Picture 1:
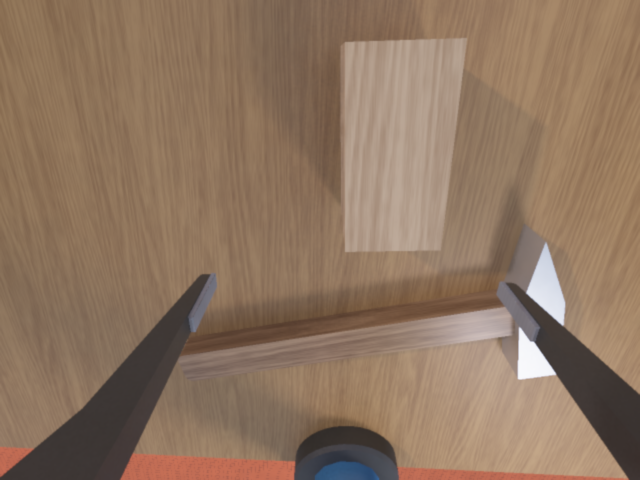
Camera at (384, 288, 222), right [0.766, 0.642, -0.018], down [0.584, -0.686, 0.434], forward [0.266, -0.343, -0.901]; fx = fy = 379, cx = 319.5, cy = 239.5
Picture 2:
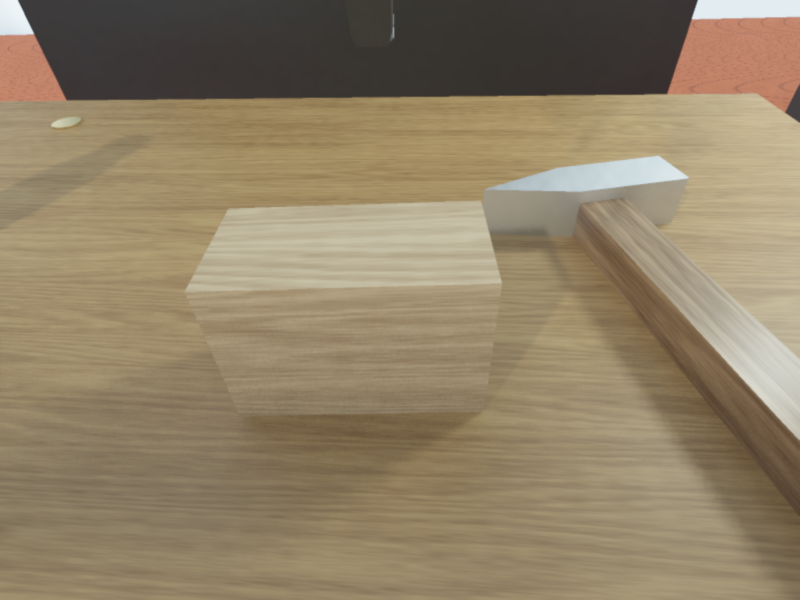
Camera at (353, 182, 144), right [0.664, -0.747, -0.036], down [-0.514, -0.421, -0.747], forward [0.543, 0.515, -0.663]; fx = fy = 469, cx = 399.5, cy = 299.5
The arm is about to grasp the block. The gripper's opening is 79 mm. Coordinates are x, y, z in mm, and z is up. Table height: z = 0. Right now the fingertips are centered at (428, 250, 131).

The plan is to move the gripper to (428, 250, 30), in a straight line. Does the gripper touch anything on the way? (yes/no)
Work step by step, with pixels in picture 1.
Path of the gripper's tip: (356, 283) to (343, 179)
Height above the table: 131 mm to 30 mm
After 71 mm, a finger hits the block at (436, 196).
Answer: yes
